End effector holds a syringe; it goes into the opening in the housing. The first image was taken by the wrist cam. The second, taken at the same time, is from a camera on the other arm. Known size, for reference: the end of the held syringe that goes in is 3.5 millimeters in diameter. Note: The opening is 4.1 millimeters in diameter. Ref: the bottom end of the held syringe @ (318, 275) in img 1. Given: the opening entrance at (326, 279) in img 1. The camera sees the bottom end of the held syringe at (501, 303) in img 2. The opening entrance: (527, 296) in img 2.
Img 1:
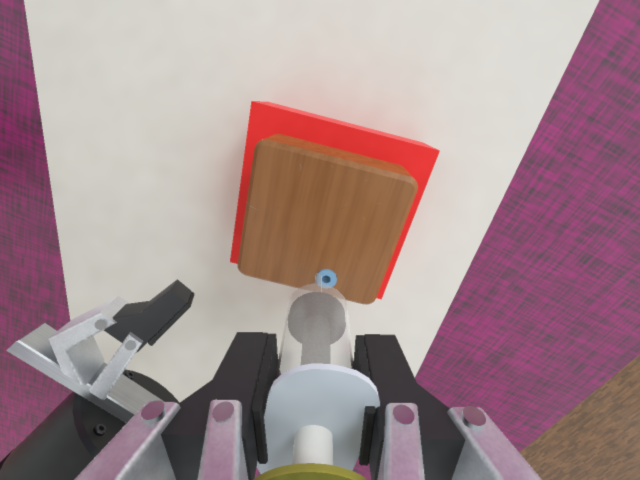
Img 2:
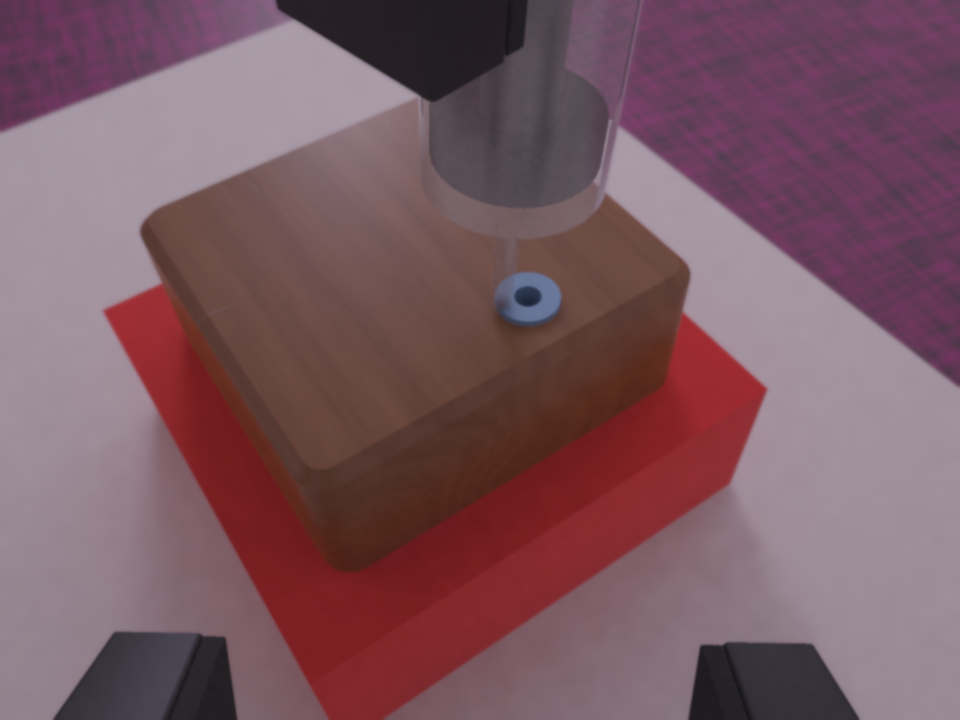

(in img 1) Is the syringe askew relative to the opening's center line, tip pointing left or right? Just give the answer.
Left
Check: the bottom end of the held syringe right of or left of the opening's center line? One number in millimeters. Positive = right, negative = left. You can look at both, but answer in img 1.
-3.9
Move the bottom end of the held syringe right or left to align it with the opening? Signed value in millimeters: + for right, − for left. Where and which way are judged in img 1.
3.9
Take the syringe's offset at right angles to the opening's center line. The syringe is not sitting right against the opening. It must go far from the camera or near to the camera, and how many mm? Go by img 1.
Far from the camera, by 1.5 mm.
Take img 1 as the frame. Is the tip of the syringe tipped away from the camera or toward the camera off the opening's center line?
Toward
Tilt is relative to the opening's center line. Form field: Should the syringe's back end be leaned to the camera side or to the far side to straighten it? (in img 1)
The back end should be leaned 1.6° to the camera side.
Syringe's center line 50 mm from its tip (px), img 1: (315, 361)
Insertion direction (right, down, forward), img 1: [0.07, -0.40, 0.91]
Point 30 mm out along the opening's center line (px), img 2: (532, 130)
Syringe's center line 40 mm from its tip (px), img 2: (523, 59)
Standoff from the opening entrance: 0.3 mm
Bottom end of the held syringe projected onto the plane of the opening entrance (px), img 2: (501, 304)
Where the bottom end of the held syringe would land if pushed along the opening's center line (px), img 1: (318, 275)
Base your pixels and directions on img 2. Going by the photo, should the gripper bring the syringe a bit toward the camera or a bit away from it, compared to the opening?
A bit away from the camera, 1.6 mm.
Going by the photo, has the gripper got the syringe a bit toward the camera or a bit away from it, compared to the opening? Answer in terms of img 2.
A bit toward the camera, 1.6 mm.
